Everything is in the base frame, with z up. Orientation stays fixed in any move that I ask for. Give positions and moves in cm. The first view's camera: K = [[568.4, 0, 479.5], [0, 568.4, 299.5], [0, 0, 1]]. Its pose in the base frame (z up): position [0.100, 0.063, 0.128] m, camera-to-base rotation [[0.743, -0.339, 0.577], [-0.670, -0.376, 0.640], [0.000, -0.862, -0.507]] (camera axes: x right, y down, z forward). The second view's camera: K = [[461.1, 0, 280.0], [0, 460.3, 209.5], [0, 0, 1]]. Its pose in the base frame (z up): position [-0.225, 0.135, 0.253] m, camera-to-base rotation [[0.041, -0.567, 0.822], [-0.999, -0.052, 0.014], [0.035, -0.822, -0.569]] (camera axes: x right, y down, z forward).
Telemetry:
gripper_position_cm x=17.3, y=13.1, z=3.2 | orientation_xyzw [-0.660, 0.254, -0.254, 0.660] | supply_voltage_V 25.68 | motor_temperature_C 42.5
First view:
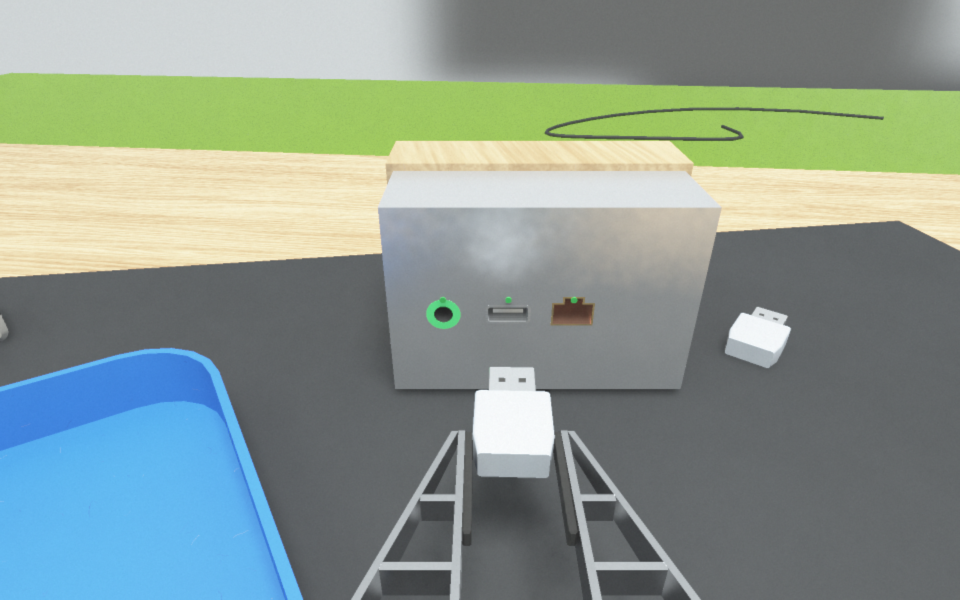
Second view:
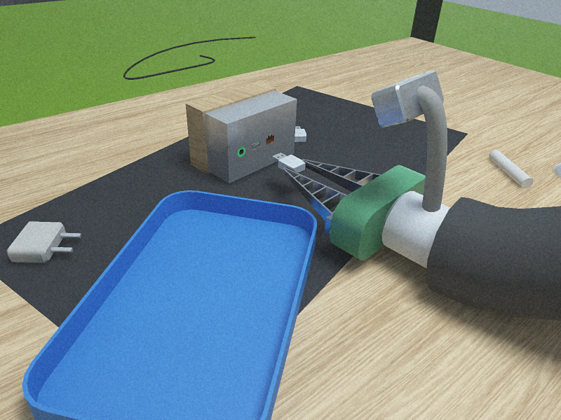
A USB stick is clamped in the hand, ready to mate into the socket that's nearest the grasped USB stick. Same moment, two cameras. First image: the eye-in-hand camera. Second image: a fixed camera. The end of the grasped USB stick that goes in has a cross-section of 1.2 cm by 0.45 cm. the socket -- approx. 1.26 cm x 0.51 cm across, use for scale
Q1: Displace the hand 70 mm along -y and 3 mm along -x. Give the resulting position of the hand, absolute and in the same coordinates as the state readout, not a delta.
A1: x=17.0, y=6.1, z=3.2
